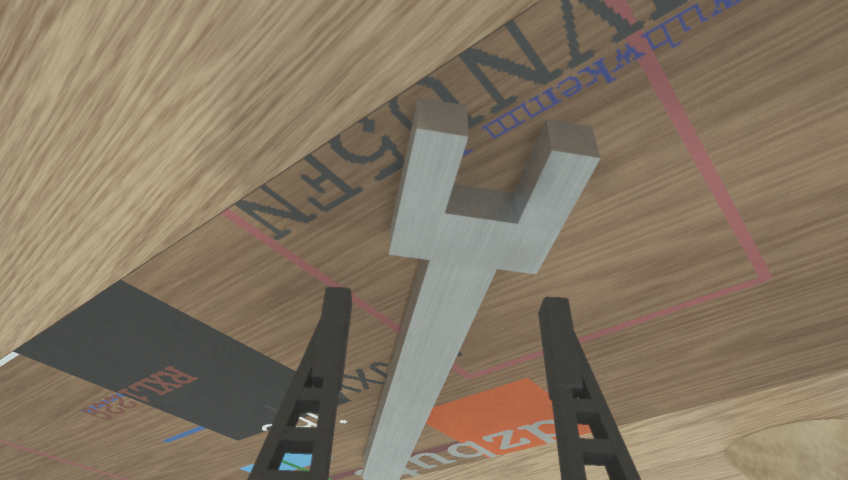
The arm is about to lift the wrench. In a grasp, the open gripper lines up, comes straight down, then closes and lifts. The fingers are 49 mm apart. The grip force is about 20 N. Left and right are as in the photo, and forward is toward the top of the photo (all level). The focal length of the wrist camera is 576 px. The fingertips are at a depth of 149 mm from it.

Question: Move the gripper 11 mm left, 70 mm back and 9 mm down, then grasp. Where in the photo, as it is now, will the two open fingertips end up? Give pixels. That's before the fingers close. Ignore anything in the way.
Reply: (342, 386) and (477, 392)

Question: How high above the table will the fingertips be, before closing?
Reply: 27 mm

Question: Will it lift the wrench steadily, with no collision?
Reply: No.

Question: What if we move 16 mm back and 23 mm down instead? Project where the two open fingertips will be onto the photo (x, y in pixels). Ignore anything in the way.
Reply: (364, 264) and (523, 271)

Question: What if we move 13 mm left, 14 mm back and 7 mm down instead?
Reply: (314, 301) and (485, 309)

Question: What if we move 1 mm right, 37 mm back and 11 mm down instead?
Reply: (370, 335) and (523, 342)

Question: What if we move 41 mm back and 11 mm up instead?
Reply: (361, 403) and (523, 410)
